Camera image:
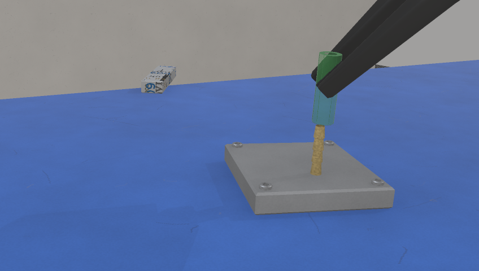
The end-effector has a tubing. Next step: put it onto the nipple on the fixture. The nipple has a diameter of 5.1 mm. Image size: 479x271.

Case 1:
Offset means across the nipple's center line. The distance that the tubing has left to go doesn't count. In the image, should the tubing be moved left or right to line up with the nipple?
Left
